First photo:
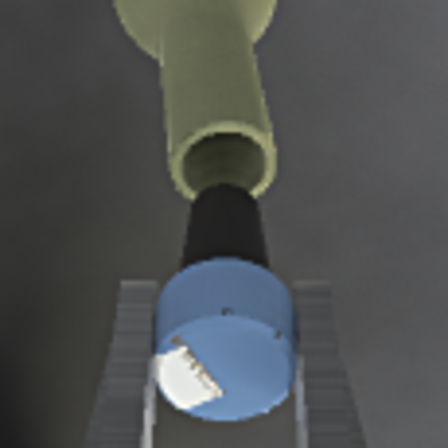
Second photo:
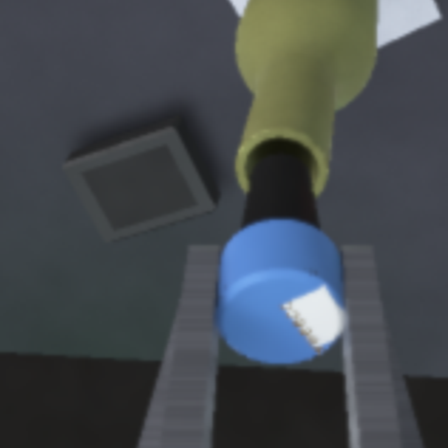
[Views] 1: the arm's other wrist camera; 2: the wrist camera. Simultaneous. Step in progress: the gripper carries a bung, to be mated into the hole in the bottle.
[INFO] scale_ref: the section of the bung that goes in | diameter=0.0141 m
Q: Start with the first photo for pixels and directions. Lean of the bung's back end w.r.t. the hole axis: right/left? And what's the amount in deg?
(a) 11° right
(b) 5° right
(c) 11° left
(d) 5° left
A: d

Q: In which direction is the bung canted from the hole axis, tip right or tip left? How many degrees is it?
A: 5° right
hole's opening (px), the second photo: (281, 170)
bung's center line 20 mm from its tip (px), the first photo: (225, 289)
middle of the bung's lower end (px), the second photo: (280, 179)
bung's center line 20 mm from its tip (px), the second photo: (280, 246)
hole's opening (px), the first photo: (224, 166)
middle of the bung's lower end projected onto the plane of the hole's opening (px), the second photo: (285, 158)
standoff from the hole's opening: 8.7 mm

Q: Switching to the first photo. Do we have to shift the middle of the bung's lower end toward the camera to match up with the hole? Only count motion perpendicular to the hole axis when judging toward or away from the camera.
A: yes

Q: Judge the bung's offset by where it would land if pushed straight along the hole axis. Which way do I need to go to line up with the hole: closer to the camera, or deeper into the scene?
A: Closer to the camera.

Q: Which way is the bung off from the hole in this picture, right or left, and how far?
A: Left, 1.0 mm

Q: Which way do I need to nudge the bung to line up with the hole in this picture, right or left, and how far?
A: Right, 1.0 mm
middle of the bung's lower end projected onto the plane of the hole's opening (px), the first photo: (220, 180)
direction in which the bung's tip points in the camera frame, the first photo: [0.00, -0.57, 0.82]
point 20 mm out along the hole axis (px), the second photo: (270, 224)
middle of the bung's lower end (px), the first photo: (225, 212)
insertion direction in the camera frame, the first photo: [-0.10, -0.63, 0.77]
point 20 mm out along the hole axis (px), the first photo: (236, 245)
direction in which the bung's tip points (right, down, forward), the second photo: [0.00, -0.57, 0.82]

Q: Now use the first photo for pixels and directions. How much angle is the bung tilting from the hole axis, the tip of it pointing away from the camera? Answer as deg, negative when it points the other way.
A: +6

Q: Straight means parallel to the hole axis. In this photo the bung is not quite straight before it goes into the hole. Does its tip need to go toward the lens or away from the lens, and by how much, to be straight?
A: Toward the lens, 6°

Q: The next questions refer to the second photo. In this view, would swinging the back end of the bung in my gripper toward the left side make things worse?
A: No

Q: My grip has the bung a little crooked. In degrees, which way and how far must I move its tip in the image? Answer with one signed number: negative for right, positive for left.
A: -6°

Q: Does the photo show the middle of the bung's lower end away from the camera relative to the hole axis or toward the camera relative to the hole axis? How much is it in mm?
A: 2.9 mm toward

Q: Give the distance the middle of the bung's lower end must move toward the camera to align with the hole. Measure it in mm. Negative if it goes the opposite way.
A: -2.9

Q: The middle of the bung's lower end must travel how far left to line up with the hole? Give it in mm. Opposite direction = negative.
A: +0.2
